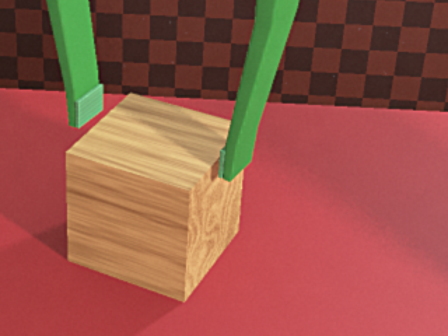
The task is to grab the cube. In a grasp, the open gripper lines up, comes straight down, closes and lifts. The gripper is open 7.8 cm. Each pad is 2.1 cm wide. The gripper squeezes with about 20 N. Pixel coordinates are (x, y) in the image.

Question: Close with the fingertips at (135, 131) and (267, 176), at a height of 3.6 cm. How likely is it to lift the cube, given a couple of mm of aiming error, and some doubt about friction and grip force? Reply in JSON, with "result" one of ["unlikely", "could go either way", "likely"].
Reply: {"result": "could go either way"}
